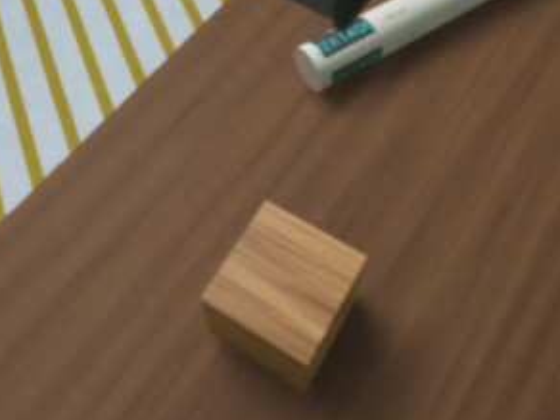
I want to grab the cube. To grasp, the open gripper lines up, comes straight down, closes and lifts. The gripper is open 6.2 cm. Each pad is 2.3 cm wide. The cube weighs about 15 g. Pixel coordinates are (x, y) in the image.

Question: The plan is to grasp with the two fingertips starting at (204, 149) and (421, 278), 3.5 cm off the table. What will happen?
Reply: The fingers miss it, and close on air.
